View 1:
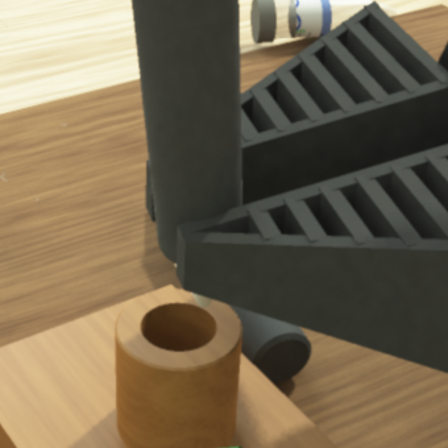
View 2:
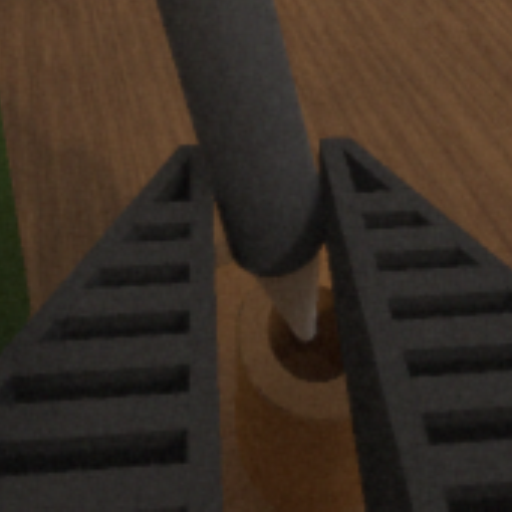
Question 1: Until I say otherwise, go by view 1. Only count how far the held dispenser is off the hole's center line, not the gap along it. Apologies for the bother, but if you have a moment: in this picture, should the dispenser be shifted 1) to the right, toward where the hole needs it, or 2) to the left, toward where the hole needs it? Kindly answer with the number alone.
2
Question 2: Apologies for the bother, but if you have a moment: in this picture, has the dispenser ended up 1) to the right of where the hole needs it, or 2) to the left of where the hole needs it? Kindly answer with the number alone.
1
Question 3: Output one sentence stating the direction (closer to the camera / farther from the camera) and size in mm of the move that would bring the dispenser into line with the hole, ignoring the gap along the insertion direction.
Move it 0.6 mm farther from the camera.
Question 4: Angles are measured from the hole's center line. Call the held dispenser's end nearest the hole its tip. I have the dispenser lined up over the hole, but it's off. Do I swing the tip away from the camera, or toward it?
Toward the camera.
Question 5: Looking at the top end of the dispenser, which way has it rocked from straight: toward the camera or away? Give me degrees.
Toward the camera, 15°
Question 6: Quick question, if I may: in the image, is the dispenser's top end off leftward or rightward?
It is off 4° leftward.
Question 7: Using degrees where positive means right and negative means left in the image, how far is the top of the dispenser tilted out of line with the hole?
-4°
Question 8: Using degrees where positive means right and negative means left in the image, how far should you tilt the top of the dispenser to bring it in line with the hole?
4°
